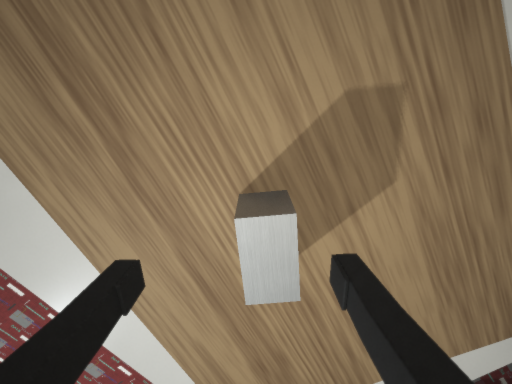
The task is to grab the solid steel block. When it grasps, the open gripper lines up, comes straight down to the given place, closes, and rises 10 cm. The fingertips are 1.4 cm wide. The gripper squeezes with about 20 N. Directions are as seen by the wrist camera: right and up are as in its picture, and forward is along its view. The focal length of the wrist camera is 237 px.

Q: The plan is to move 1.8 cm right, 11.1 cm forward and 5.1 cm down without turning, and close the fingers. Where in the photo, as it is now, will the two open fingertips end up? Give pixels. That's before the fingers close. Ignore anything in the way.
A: (222, 287) and (311, 285)

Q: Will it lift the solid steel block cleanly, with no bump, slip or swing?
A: No.

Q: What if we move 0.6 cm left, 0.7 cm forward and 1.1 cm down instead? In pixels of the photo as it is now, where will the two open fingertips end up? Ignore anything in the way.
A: (137, 291) and (312, 287)

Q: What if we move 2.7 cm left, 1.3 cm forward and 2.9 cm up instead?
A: (98, 203) and (264, 199)

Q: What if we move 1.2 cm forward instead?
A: (155, 264) and (322, 259)
